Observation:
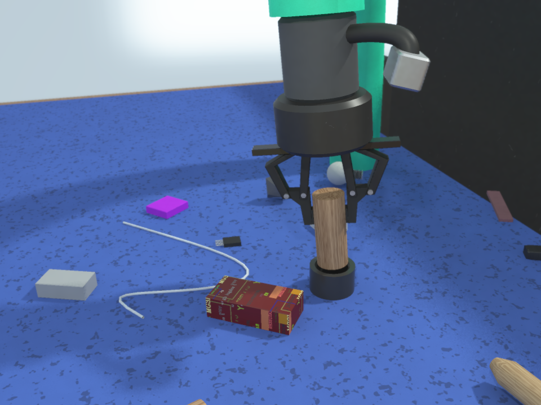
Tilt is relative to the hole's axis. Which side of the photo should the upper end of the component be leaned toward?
The right.
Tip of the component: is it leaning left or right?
Right.
